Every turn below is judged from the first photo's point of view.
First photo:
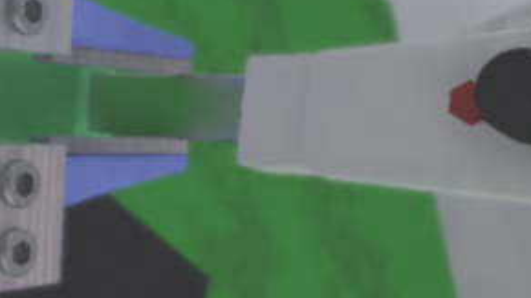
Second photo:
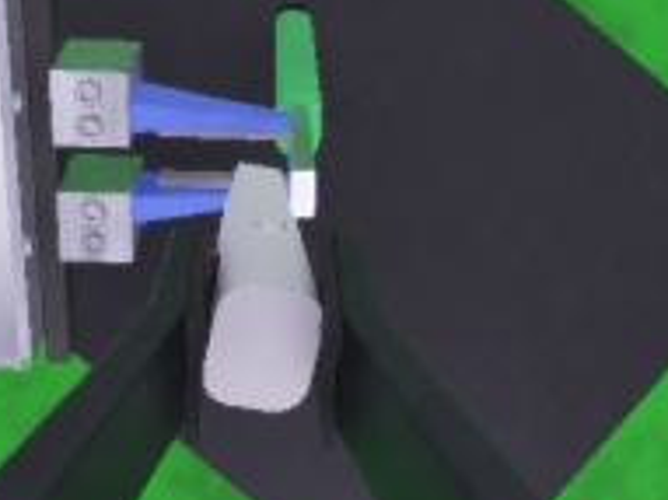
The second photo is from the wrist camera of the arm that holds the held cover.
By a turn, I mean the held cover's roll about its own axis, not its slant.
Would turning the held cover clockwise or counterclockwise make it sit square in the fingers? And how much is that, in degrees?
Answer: counterclockwise, 10 deg
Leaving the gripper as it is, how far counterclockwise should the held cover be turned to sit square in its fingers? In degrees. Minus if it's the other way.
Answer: +10
